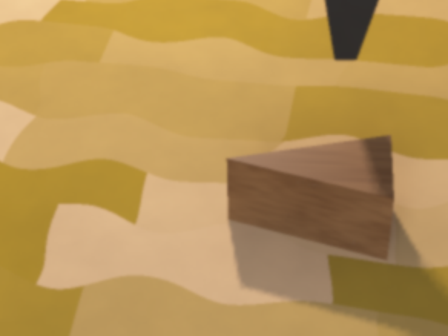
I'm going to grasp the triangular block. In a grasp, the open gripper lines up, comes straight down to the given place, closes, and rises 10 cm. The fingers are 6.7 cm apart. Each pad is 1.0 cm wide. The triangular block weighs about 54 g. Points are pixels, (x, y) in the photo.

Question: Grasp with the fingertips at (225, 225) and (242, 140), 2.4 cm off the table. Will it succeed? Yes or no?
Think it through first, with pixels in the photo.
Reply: Way in: clear.
The fingers overlap it by 1.9 cm from their tips.
Width at the pads: 0.4 cm
Once gripped, the pads press on it about 15° from head-on.
Weight: about 54 g
Center of mass: (334, 194), 5.2 cm horizontally from the middle of where it's gripped
The pads can hold that.
Answer: Yes
